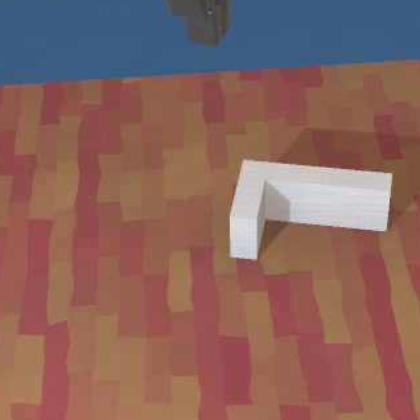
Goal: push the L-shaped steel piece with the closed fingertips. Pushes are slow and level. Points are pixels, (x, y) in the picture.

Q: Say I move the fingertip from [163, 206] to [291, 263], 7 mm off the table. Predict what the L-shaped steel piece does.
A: It slides, and turns counterclockwise by about 35° (seen from above).
